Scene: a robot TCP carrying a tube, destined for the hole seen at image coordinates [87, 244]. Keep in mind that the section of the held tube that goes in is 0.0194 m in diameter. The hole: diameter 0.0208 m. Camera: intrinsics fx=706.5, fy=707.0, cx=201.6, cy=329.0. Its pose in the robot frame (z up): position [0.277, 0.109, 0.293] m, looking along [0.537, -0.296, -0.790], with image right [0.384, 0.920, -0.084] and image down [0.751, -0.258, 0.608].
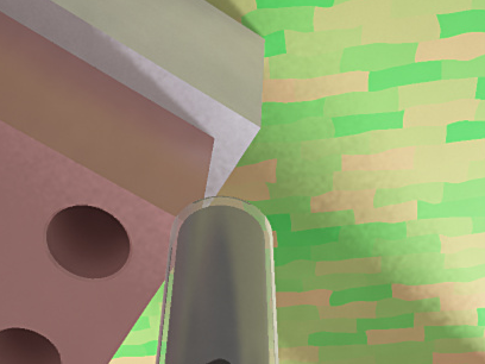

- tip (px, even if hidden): (221, 235)
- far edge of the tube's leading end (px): (208, 268)
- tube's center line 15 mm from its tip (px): (219, 288)
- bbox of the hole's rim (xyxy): [45, 206, 129, 280]
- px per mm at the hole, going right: 4.2
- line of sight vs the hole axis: 34°
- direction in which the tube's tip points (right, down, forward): [0.04, -0.71, 0.70]
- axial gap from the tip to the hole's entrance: 28.8 mm
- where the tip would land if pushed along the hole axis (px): (229, 170)

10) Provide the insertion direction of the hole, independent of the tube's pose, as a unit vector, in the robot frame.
[0.00, 0.00, -1.00]

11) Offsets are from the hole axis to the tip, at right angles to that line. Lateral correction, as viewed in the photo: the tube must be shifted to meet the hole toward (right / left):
Left

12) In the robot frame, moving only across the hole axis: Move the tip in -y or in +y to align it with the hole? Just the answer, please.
-y

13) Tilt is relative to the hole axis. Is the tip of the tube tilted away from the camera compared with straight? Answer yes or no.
no

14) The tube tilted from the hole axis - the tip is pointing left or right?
left

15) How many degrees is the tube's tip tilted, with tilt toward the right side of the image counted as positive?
-5°

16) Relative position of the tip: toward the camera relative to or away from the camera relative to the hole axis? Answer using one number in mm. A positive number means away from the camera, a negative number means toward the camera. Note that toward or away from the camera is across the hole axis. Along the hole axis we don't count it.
-29.7

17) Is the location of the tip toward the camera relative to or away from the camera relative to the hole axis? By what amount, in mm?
29.7 mm toward

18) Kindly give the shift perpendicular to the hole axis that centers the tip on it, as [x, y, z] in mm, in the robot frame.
[6.1, -39.5, 0.0]
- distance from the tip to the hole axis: 40.0 mm
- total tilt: 8°
